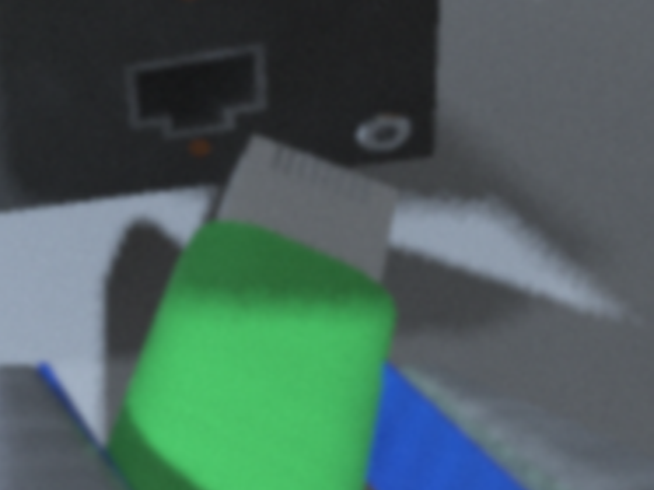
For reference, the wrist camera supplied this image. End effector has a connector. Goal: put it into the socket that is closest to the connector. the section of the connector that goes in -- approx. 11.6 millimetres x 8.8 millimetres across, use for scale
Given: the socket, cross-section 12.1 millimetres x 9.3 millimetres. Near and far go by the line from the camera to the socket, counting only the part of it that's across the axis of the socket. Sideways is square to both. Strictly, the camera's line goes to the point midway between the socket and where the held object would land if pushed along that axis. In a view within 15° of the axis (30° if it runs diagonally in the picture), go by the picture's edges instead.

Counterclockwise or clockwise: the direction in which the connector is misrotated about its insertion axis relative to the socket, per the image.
clockwise
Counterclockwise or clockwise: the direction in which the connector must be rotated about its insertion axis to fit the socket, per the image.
counterclockwise
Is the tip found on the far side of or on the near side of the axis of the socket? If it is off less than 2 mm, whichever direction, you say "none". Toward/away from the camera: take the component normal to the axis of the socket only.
Far side
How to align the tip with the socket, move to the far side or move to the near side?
Near side
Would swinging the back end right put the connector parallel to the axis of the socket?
Yes
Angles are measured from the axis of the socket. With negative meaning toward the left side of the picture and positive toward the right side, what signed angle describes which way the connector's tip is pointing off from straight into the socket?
+31°
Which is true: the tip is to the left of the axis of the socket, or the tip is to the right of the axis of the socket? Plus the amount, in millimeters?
2.5 mm right
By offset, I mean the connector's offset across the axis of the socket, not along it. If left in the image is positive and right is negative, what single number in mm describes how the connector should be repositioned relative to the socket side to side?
+2.5 mm
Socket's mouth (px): [195, 87]
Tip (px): [311, 182]
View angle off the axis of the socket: 40°
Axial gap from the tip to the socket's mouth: 14.3 mm
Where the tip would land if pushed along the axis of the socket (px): [238, 101]
